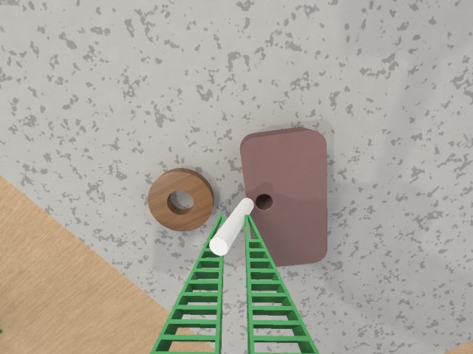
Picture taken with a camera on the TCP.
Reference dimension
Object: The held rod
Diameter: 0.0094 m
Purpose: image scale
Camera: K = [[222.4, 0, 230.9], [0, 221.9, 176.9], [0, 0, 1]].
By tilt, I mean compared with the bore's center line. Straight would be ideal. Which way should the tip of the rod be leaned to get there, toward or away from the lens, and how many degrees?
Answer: Toward the lens, 5°
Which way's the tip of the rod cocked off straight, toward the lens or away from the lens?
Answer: Away
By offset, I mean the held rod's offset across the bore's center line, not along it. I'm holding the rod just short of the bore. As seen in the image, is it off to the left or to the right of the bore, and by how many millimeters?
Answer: To the left, 12 mm
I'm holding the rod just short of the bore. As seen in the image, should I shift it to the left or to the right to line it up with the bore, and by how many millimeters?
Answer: To the right, 12 mm
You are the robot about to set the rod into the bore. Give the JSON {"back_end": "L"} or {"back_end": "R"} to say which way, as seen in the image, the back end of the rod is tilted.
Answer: {"back_end": "L"}
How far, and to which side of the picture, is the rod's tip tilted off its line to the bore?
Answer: 17° to the right
